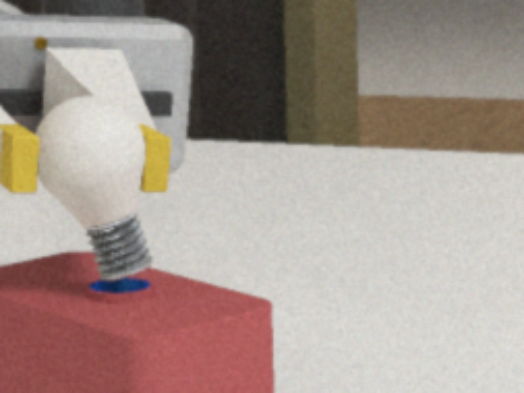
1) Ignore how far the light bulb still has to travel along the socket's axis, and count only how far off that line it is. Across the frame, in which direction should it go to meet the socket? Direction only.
left

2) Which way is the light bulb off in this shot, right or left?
It's off to the right.

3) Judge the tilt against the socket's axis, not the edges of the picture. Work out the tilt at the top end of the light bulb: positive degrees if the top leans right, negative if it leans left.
-15°
